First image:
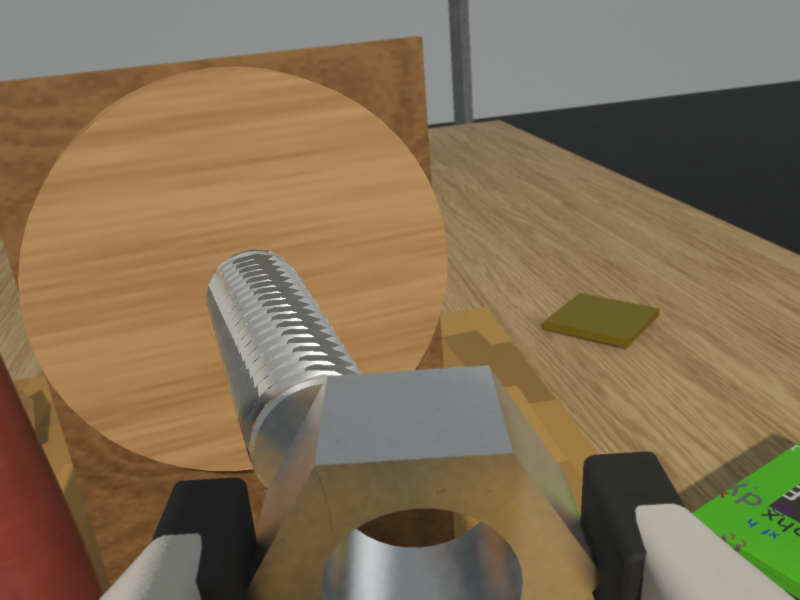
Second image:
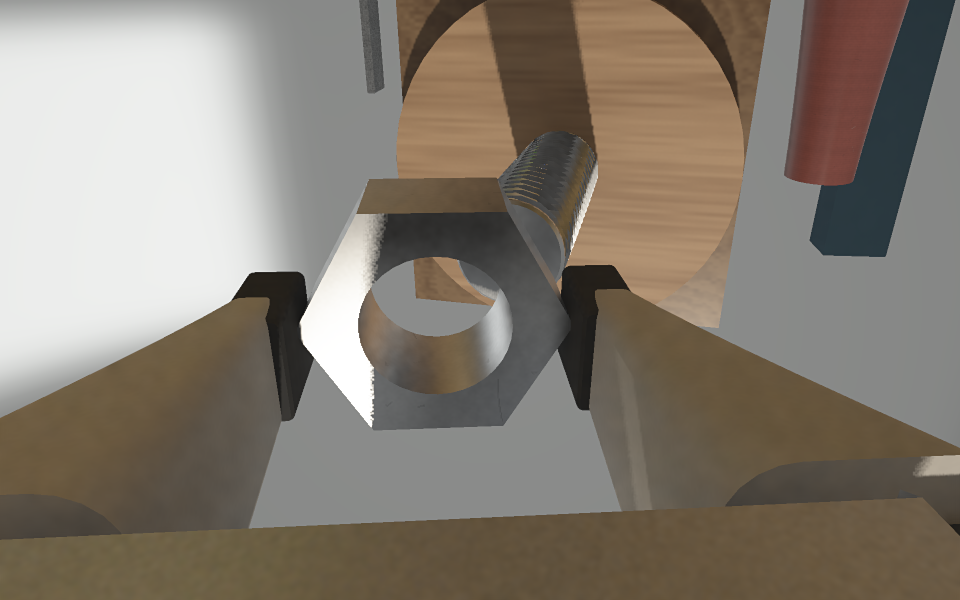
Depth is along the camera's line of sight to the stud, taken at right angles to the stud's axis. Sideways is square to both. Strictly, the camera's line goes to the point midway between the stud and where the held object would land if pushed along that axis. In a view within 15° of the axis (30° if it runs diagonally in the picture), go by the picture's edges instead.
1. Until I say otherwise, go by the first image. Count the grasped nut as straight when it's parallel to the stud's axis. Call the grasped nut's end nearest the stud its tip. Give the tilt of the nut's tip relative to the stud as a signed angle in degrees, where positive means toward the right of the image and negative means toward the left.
+17°
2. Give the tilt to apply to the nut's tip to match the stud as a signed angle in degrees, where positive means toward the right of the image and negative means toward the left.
-17°
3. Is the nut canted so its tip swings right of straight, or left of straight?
Right
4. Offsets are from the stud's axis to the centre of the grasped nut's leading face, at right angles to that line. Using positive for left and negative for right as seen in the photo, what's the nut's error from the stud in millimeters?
-9.9 mm
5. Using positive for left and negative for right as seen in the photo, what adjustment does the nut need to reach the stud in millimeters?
+9.9 mm
